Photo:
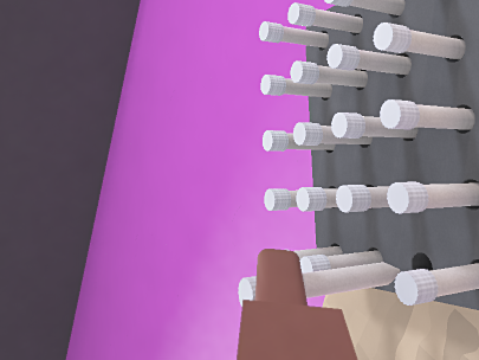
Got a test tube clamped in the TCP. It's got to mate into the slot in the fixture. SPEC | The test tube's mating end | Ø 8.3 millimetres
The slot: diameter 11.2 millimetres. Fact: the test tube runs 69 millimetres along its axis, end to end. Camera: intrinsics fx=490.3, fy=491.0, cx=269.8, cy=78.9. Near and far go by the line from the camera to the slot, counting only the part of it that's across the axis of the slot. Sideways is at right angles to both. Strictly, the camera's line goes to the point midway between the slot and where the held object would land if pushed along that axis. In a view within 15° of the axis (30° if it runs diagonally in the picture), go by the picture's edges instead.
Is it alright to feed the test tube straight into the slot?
Yes. It's lined up and straight, so slide it straight in.
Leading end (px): (398, 271)
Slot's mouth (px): (421, 266)
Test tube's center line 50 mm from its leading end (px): (294, 287)
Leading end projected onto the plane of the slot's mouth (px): (423, 267)
